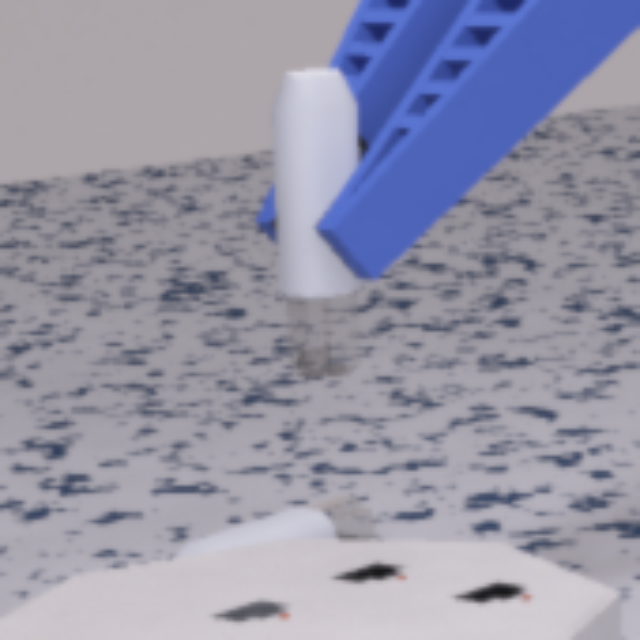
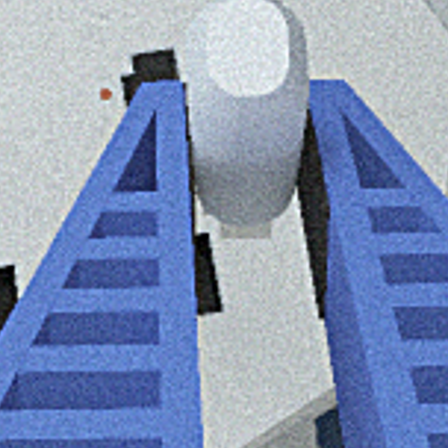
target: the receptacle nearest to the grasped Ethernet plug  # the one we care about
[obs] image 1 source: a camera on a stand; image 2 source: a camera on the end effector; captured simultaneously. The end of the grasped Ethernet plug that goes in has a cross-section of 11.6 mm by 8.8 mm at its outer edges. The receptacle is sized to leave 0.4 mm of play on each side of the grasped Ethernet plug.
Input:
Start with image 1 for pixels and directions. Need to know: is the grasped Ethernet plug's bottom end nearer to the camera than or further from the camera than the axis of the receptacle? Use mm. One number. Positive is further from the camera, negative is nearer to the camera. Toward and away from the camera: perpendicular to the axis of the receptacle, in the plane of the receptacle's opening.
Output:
3.6
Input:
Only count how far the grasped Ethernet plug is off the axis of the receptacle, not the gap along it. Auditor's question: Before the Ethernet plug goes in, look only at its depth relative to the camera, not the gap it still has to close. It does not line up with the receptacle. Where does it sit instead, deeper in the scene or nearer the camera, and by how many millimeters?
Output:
Deeper in the scene, 3.6 mm
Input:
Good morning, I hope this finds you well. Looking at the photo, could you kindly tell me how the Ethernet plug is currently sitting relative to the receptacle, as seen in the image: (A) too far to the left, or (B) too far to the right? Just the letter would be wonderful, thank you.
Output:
A
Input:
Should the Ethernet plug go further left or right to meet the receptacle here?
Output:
right
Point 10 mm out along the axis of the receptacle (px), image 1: (364, 521)
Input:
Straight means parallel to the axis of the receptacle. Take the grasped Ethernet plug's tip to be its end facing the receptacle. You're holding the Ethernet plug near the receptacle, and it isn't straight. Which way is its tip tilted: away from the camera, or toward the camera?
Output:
away
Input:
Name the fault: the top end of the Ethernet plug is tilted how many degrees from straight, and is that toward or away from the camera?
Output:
2 degrees toward the camera
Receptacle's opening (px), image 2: (192, 275)
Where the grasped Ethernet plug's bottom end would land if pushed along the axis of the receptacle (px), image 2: (231, 261)
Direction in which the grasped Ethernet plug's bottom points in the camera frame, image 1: [0.04, 0.96, 0.27]
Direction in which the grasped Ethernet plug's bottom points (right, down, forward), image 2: [0.06, 0.42, 0.91]
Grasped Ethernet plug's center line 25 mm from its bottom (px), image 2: (244, 138)
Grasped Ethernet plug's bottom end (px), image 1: (325, 371)
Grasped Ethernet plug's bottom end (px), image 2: (243, 195)
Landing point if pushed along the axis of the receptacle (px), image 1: (339, 570)
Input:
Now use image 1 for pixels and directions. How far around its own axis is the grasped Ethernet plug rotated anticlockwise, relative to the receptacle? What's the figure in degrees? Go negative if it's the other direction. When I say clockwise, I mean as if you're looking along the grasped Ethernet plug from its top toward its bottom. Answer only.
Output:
-9
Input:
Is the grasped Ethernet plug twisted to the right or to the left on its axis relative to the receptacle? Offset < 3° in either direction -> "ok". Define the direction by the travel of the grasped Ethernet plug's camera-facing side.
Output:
Left
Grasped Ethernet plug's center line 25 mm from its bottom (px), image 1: (319, 237)
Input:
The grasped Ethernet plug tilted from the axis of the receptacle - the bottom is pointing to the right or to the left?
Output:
Left
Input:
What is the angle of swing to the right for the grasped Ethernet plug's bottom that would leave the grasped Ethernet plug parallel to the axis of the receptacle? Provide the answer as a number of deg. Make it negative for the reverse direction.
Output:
2
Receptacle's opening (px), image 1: (368, 573)
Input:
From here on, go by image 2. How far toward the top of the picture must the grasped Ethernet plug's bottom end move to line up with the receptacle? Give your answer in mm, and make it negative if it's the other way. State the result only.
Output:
-2.1
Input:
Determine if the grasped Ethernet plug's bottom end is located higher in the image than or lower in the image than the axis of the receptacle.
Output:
Higher
